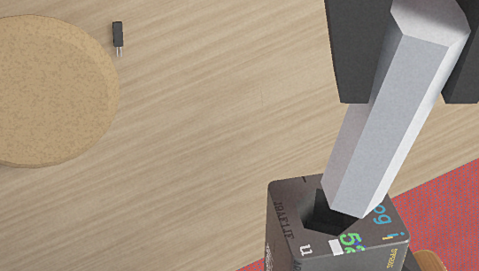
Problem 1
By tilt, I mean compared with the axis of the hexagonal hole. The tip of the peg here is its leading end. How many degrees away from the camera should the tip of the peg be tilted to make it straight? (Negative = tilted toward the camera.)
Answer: -8.5°
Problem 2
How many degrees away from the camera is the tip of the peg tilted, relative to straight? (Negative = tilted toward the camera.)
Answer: 8.5°
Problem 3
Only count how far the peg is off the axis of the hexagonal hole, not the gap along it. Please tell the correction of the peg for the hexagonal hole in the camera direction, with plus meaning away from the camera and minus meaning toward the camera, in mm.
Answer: +2.1 mm
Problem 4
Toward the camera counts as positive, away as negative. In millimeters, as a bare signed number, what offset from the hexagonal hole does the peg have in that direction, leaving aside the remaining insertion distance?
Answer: 2.1
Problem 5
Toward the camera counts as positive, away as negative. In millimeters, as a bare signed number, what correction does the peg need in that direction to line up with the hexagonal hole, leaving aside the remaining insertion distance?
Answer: -2.1
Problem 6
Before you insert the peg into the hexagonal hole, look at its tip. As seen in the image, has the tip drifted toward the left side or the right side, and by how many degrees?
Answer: The left side, 7.9 degrees
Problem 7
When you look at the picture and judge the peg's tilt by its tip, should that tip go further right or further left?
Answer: The tip should go further right.
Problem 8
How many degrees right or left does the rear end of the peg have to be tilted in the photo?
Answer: 7.9° left.
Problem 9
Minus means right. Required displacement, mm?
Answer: 6.0 mm
